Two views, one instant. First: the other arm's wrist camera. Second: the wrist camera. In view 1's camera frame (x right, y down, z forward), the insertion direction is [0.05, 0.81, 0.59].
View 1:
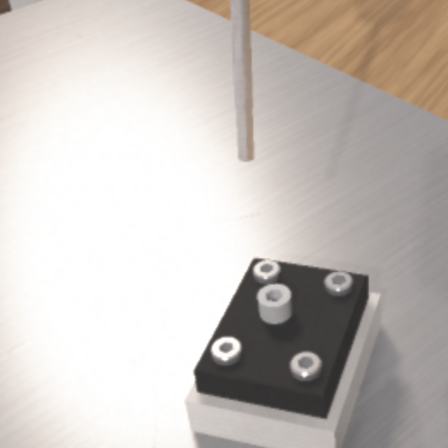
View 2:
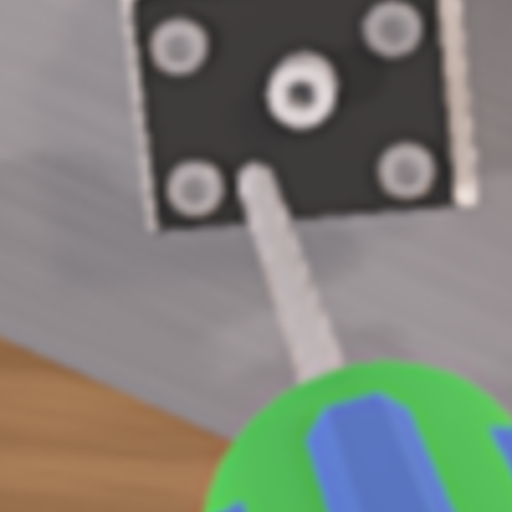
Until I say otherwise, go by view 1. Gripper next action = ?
Tilt the grasped part's tail end 4° to the left and 11° toward the viewer, pivoting on its tip. Shift the grasped part 2.3 mm to the right and 0.6 mm away from the viewer. Then slide it straight in.
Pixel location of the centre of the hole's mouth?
[274, 295]
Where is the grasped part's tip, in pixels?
[246, 159]
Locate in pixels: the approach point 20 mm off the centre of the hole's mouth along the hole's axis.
[265, 222]
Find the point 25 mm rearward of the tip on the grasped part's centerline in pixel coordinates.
[240, 26]
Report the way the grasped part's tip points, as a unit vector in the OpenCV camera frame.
[-0.01, 0.90, 0.43]
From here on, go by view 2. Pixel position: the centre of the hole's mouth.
[300, 95]
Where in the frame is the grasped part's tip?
[254, 179]
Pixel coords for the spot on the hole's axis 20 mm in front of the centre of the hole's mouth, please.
[286, 147]
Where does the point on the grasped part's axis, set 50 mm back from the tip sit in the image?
[326, 384]
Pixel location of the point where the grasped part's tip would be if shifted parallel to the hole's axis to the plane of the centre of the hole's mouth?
[286, 81]
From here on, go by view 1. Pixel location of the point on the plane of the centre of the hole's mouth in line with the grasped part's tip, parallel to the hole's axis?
[263, 298]
